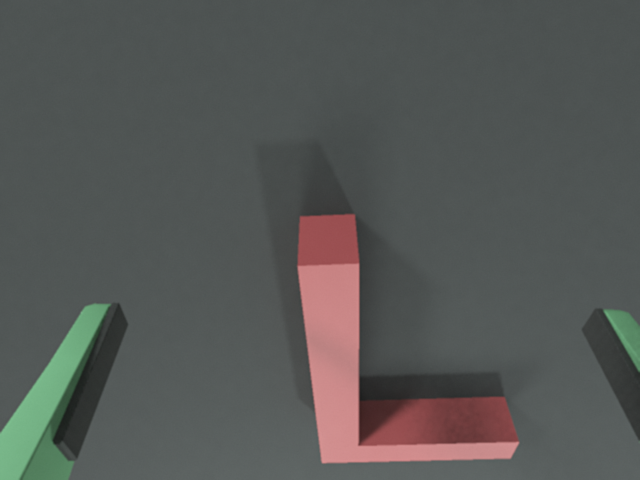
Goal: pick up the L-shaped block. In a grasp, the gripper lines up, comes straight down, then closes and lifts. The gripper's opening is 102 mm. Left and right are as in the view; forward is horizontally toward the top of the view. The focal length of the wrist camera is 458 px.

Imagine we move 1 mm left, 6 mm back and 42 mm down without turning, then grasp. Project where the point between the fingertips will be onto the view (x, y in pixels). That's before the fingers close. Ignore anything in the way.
[342, 216]

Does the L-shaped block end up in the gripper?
No.

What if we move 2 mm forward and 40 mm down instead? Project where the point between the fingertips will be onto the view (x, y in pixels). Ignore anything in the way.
[349, 199]

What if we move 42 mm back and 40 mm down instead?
[343, 299]

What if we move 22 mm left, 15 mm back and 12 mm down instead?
[268, 315]

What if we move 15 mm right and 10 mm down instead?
[417, 281]

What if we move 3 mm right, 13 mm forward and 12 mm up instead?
[381, 323]

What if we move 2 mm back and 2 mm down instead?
[356, 313]
